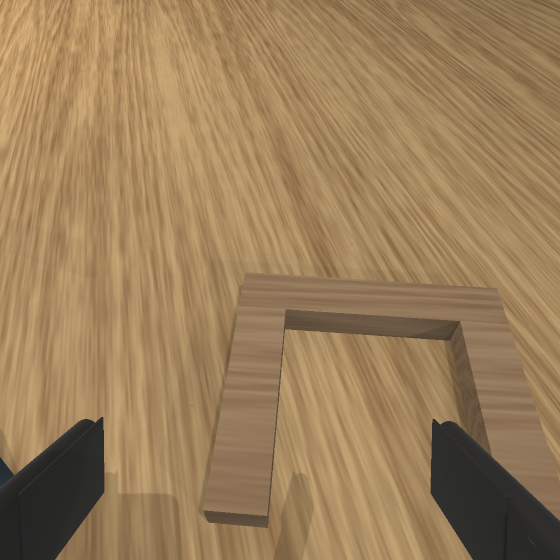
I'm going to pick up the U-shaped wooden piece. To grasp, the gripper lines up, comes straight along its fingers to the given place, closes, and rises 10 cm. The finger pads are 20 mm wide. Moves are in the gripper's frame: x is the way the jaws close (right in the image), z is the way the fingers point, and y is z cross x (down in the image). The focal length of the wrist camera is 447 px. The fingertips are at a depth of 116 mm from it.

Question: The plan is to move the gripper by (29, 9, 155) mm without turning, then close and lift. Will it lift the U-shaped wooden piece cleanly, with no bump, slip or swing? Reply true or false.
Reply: false

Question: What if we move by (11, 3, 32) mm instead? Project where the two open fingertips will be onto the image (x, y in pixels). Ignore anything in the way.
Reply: (174, 419) and (430, 420)

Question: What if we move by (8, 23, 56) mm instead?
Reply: (181, 448) and (400, 449)

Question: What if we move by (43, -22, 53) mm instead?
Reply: (273, 334) and (499, 335)

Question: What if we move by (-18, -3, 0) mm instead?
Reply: (36, 443) and (363, 444)
